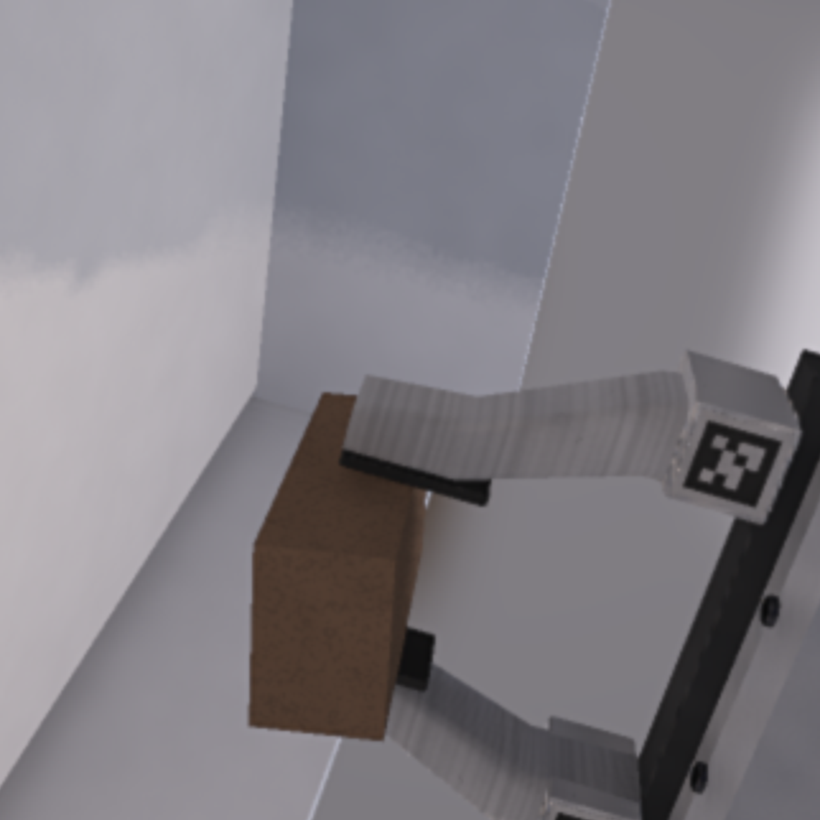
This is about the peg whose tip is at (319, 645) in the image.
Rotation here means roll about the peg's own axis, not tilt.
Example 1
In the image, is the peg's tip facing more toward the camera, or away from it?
Toward
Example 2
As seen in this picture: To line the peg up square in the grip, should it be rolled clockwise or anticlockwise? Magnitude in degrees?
11 deg clockwise
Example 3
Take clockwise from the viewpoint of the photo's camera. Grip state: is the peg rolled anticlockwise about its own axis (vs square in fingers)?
Yes
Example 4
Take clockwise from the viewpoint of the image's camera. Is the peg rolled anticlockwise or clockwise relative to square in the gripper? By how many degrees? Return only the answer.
11 deg anticlockwise
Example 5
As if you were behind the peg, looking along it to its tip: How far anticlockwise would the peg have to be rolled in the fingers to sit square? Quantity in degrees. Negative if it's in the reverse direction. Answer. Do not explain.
11
